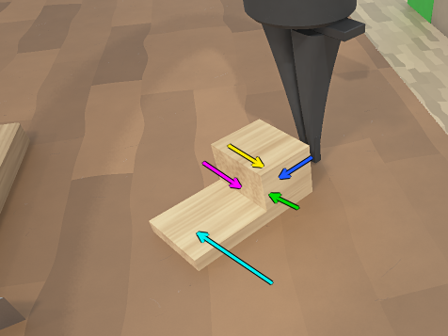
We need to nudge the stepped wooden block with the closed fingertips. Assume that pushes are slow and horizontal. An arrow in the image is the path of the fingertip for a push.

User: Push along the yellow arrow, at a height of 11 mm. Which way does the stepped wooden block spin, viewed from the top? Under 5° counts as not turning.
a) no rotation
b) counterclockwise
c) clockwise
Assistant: c
